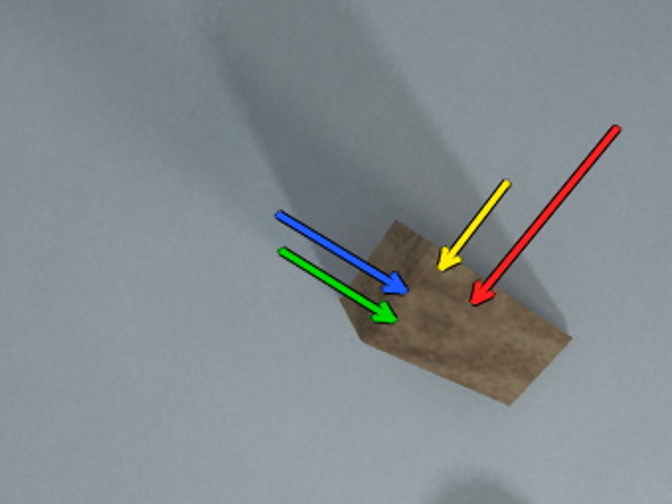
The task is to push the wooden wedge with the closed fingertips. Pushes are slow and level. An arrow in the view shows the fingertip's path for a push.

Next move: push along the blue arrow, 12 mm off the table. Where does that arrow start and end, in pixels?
From (279, 214) to (403, 290)

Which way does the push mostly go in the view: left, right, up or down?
right

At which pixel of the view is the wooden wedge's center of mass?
(443, 314)

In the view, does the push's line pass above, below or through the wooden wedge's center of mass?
Through it

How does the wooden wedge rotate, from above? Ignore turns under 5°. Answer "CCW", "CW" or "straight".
straight
